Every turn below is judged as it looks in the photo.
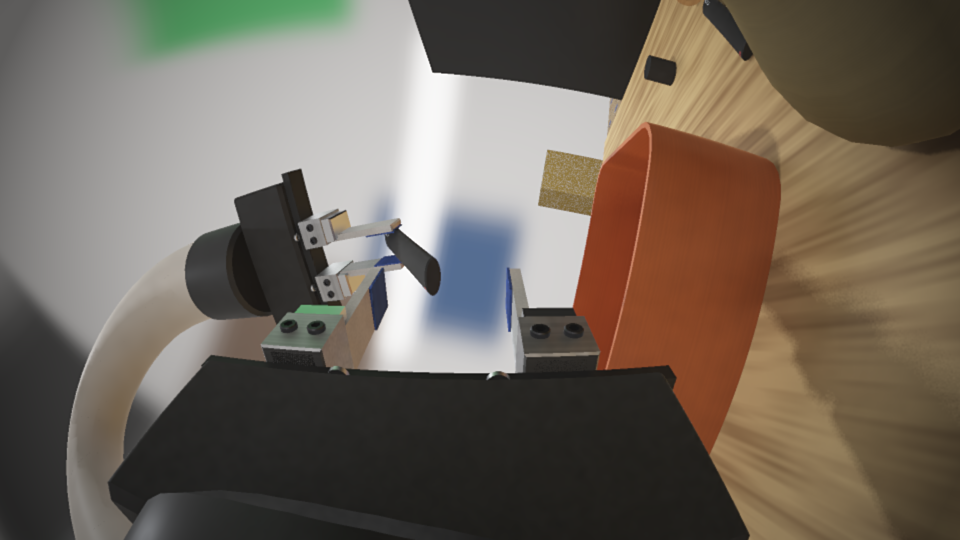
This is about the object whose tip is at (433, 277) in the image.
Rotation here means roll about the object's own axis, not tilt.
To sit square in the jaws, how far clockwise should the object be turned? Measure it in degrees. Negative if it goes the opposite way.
-12
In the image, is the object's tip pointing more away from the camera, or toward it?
Toward
